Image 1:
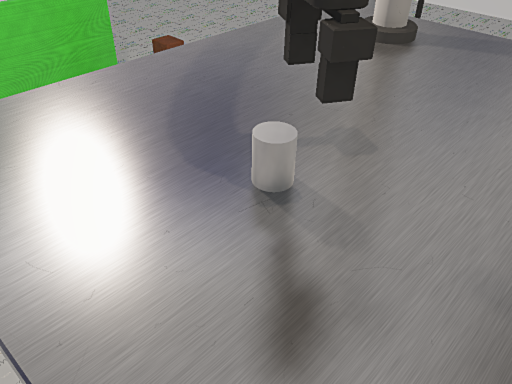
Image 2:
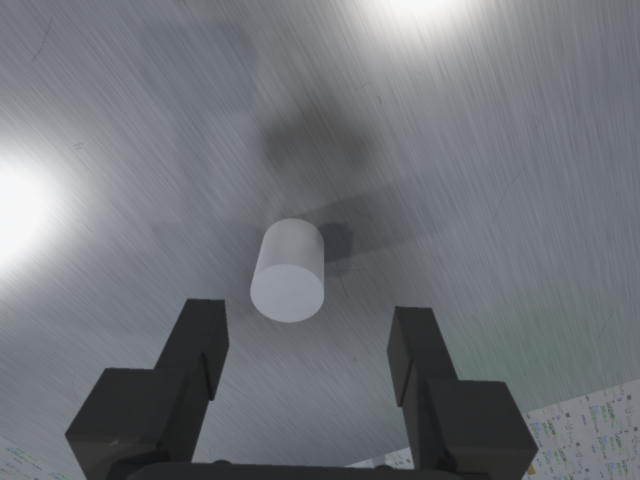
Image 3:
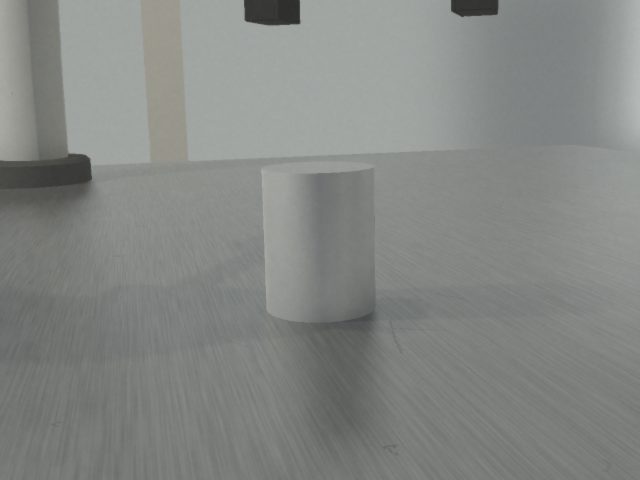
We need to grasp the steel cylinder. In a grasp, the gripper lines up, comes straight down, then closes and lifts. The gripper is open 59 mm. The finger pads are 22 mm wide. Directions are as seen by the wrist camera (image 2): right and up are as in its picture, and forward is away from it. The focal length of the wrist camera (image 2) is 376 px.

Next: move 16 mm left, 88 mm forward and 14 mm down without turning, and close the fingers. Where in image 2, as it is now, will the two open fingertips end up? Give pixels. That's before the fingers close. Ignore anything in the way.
[237, 313] and [336, 317]

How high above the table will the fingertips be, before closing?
29 mm

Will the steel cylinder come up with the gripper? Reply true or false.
false
